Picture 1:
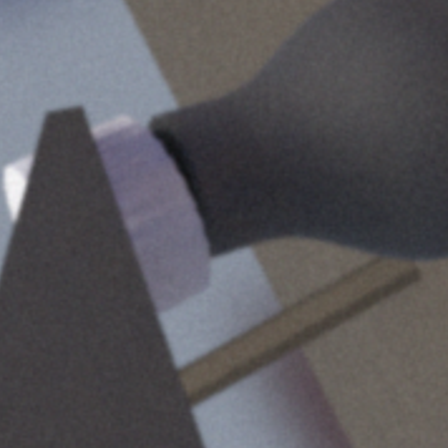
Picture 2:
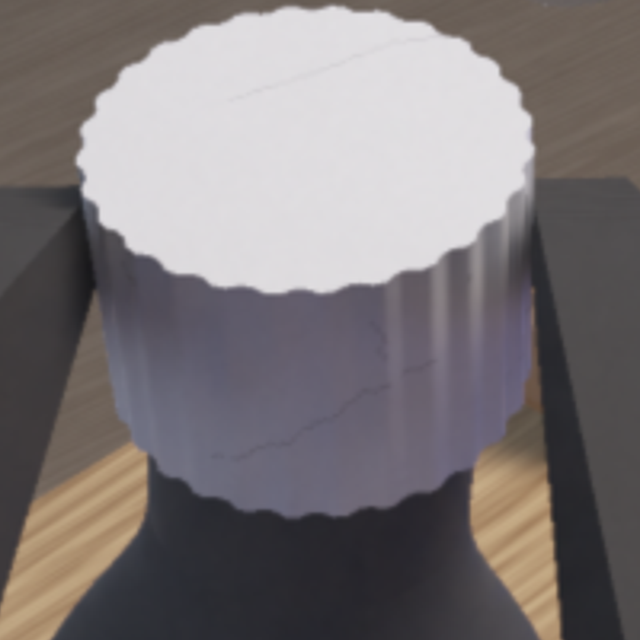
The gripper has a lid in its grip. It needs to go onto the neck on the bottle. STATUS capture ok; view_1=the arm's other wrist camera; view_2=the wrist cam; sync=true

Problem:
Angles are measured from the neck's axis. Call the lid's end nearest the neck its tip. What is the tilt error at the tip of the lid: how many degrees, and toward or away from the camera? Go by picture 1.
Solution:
2° away from the camera
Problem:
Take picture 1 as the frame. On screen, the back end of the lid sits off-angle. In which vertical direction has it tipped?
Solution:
Down
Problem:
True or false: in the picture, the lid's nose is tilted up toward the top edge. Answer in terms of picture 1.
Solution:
True
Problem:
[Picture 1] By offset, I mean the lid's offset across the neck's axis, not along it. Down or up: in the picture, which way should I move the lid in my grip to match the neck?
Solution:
up
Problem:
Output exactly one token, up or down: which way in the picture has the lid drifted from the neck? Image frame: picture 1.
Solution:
down
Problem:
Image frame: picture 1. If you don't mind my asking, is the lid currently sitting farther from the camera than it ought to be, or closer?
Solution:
closer
